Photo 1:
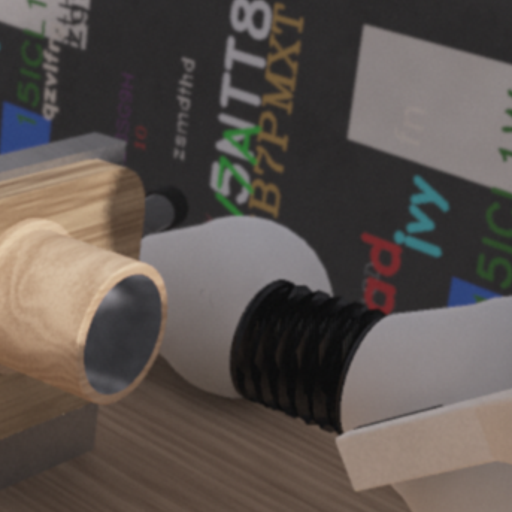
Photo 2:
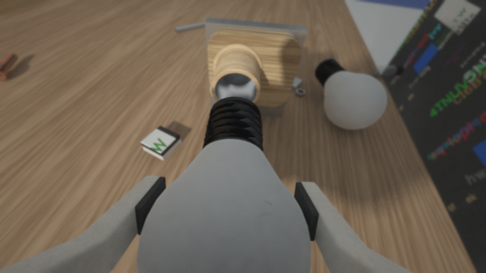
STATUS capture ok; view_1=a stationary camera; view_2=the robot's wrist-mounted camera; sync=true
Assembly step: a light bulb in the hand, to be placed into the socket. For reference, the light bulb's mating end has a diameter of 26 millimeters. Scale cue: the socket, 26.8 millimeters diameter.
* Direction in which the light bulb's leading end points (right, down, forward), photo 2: [0.02, -0.75, 0.66]
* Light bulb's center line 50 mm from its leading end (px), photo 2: [228, 219]
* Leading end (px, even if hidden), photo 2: [235, 116]
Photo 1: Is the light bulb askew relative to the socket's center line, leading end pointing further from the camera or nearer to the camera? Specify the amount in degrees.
0.0°
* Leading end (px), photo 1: [263, 338]
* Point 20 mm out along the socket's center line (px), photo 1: [200, 364]
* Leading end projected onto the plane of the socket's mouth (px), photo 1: [131, 290]
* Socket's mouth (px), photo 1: [123, 334]
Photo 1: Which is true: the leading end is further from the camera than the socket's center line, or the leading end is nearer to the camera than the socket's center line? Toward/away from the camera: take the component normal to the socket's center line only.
Nearer
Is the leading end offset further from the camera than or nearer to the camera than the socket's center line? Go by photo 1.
Nearer
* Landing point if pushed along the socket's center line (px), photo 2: [238, 78]
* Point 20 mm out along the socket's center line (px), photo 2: [234, 112]
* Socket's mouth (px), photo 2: [235, 91]
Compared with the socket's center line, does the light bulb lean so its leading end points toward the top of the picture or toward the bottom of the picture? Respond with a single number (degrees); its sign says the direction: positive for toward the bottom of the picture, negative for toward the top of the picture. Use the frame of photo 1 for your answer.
0.0
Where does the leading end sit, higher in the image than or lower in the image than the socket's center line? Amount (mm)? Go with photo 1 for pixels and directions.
Higher, 9.3 mm
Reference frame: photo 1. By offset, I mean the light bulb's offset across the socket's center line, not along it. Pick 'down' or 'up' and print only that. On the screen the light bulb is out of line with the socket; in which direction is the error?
up
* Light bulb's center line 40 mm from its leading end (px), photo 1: [444, 403]
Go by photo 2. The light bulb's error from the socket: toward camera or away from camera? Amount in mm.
Toward camera, 9.7 mm.
